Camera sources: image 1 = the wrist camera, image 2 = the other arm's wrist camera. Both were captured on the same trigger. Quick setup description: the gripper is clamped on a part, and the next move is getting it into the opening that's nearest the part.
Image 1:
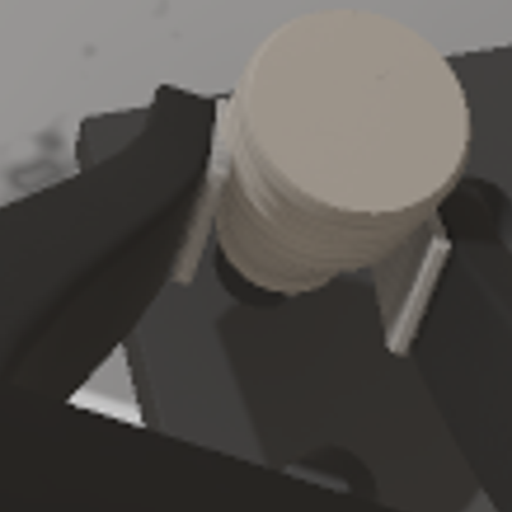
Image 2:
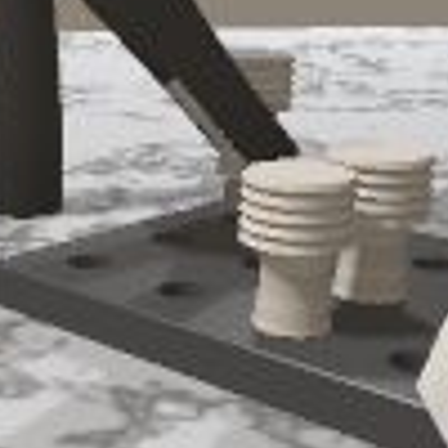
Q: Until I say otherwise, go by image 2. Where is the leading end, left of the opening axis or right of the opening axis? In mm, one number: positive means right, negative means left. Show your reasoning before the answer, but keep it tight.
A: Leading end at x=243, y=207, opening at x=242, y=217
Gap along the axis ≈ 2.8 mm
Pushed straight in, it lands at x=242, y=217
Its miss has a component of 0.2 px right
Scale that way ≈ 4.06 px/mm
Offset = 0.2 / 4.06 = 0.0 mm
Answer: 0.0

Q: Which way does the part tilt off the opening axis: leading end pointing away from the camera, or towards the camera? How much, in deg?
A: 0°
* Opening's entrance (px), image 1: x=261, y=262
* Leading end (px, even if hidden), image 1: x=267, y=254
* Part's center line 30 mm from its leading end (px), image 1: x=337, y=143
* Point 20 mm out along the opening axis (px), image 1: x=304, y=196
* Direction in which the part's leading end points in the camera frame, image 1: [-0.16, 0.40, 0.90]
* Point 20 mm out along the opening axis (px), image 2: x=246, y=138
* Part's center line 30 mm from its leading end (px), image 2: x=249, y=85
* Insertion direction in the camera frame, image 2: [-0.01, 0.96, 0.29]
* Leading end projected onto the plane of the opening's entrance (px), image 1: x=262, y=262
